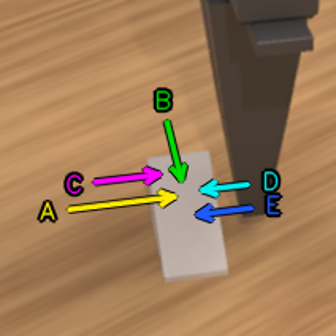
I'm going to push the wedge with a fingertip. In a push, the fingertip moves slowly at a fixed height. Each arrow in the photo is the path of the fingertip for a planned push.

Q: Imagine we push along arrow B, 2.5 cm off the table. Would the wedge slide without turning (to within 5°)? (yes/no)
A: yes

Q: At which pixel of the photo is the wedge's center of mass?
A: (185, 215)

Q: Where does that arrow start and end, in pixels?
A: From (167, 122) to (181, 179)
